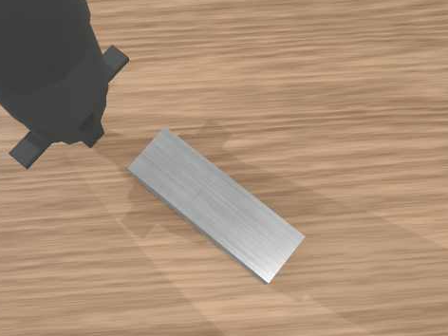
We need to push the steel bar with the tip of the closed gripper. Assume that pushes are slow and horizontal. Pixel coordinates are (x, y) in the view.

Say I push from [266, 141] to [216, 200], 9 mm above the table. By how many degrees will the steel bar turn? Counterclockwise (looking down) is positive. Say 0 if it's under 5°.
0
